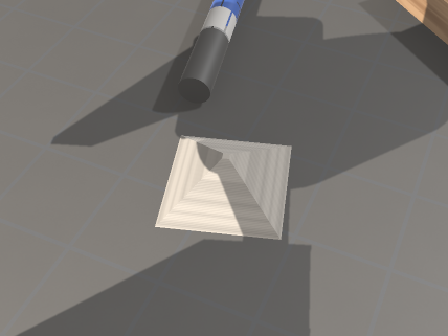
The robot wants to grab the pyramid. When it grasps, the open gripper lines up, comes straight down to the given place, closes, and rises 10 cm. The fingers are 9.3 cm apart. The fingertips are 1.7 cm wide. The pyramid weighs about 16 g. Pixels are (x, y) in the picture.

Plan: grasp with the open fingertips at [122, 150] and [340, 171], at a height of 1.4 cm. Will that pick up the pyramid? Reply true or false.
false
